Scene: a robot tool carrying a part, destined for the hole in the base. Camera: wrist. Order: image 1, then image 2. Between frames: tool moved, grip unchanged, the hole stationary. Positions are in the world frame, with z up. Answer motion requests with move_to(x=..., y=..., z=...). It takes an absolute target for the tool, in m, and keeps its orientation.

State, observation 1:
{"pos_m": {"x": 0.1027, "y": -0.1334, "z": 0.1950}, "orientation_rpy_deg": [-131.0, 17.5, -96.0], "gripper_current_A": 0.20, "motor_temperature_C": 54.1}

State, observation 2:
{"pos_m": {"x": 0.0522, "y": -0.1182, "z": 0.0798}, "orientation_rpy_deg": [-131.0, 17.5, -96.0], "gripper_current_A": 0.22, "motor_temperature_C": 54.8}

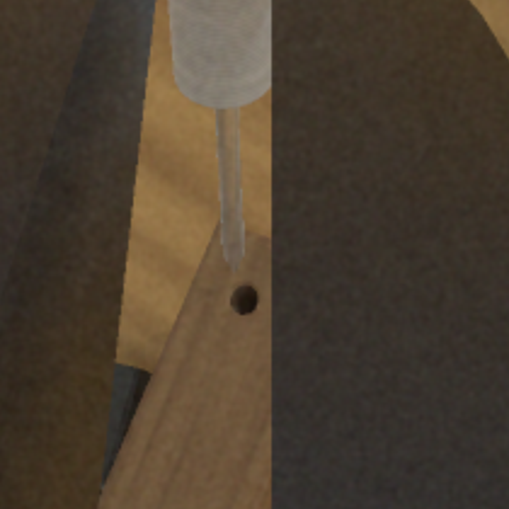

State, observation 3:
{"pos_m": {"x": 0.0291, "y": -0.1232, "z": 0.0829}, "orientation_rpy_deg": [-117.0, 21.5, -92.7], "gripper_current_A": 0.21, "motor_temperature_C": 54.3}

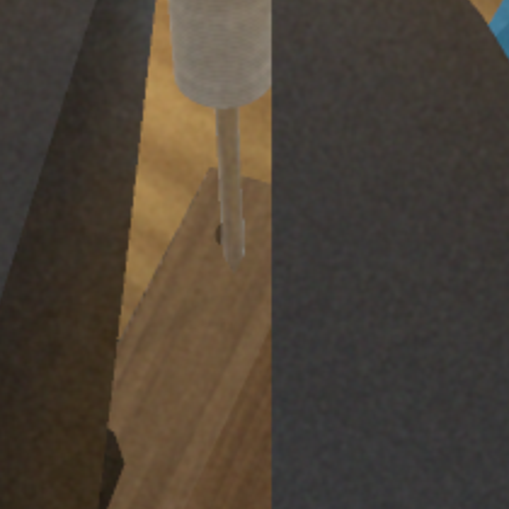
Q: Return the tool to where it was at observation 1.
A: move_to(x=0.1027, y=-0.1334, z=0.1950)
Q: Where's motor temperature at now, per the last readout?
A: 54.3 C
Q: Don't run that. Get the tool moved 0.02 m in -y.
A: move_to(x=0.0291, y=-0.1432, z=0.0829)
